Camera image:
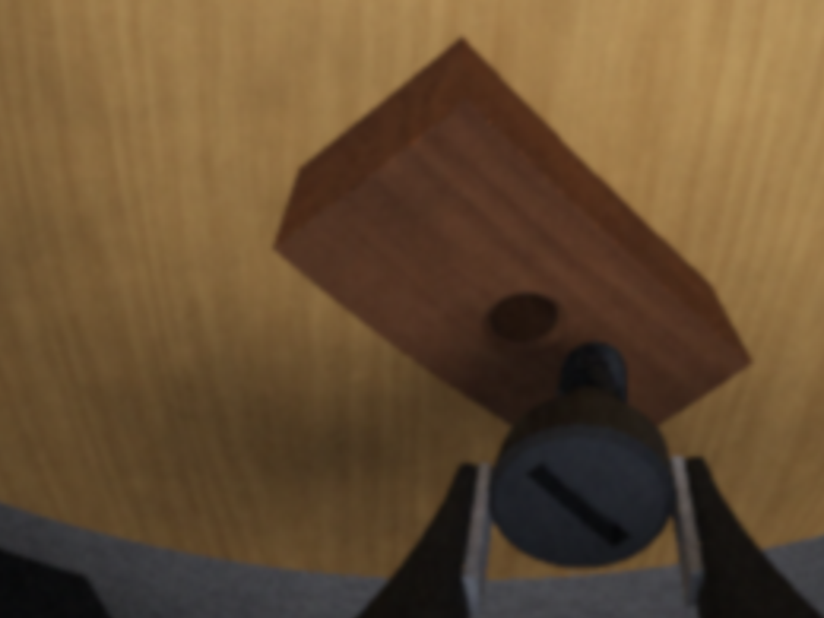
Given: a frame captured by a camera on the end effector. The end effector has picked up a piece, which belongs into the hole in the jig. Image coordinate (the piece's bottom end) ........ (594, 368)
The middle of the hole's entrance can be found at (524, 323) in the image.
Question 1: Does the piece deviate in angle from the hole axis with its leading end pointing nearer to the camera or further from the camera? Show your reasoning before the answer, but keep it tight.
If it were straight, the piece would be seen about 47° from end-on
It's seen about 21° from end-on
Its rear end leans 47 - 21 = 26° nearer to the camera, so its leading end points further from the camera
=> Further

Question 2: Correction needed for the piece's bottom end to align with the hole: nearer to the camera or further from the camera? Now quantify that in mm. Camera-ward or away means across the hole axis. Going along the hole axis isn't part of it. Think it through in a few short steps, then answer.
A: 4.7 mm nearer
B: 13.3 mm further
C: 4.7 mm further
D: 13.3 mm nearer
Leading end at (594, 368), hole at (524, 323)
Gap along the axis ≈ 7.8 mm
Pushed straight in, it lands at (589, 348)
Its miss has a component of 37.3 px further from the camera
Scale that way ≈ 2.8 px/mm
Offset = 37.3 / 2.8 = 13.3 mm
=> D

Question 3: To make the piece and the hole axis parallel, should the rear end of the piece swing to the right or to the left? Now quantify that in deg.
Right, 8 deg
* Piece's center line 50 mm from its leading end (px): (584, 461)
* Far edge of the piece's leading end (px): (598, 394)
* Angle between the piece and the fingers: 18 deg
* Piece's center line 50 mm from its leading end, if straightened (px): (641, 531)
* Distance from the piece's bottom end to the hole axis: 19.3 mm
